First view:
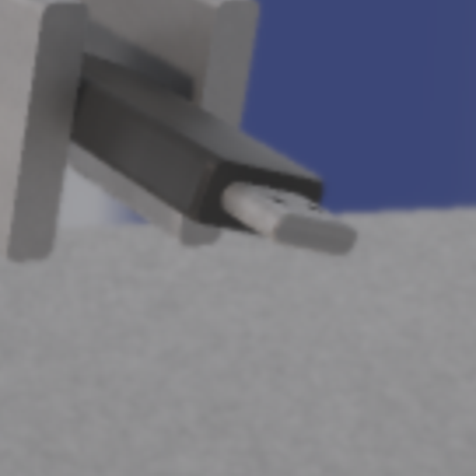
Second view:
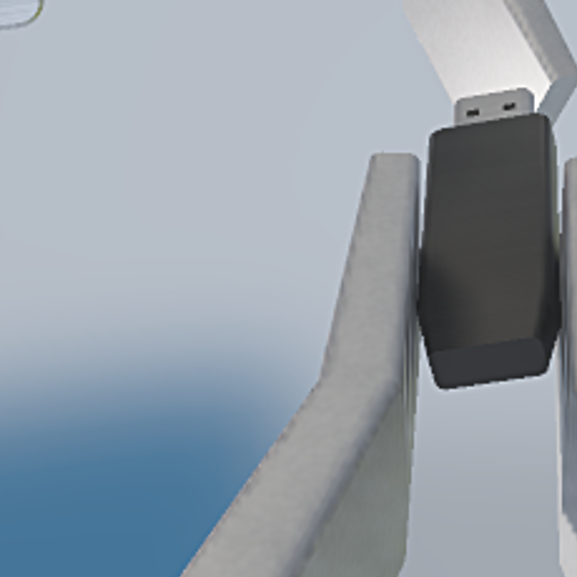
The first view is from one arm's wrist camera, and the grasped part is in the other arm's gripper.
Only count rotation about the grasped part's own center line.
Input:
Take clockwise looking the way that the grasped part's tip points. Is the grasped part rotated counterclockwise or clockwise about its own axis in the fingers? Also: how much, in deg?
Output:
Counterclockwise, 13.4°
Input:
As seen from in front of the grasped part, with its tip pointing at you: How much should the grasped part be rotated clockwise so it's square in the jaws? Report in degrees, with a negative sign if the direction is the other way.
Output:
-13.4
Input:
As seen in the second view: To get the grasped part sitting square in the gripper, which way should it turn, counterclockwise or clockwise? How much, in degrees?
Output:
Clockwise, 13.4°
